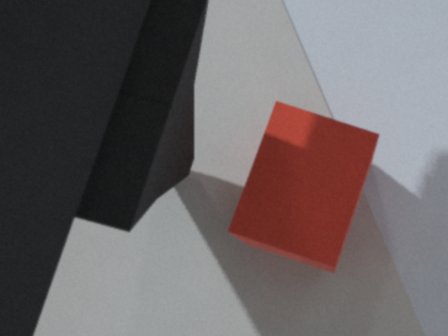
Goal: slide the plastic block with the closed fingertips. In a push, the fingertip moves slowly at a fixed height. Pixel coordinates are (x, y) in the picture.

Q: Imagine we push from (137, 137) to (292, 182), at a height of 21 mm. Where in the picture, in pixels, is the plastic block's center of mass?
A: (307, 192)

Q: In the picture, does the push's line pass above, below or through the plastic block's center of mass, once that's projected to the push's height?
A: Through it

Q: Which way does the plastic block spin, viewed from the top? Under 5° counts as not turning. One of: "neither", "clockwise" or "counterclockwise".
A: neither
